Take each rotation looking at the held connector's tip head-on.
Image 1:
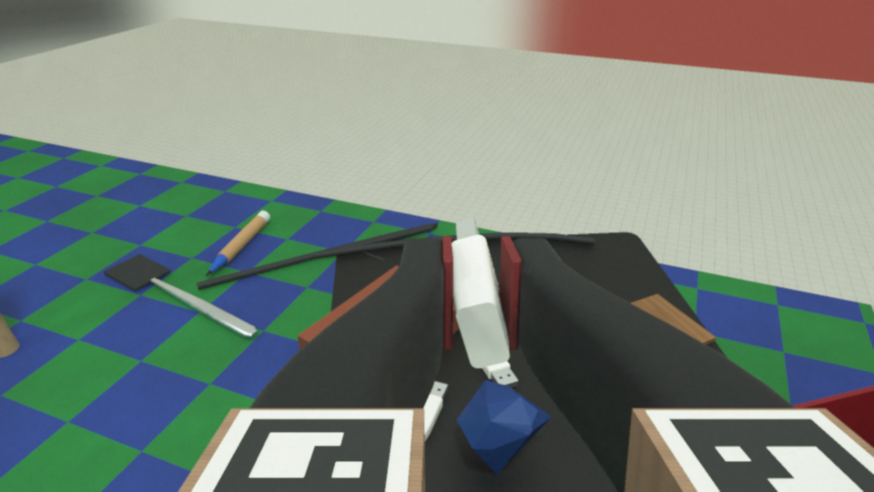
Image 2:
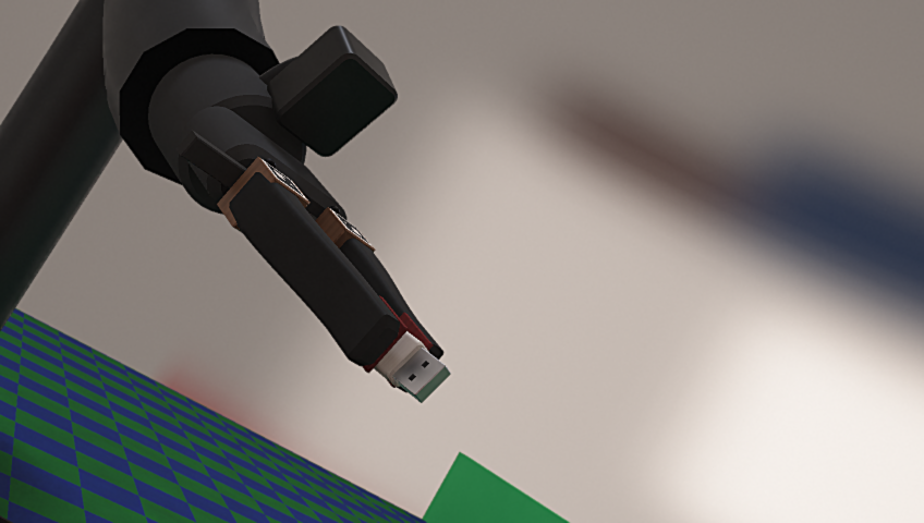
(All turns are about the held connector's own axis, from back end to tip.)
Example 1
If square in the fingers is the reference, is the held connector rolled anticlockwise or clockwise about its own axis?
clockwise

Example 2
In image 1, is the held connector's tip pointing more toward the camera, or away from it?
away

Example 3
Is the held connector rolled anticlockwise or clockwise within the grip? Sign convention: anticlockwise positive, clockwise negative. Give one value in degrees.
-16
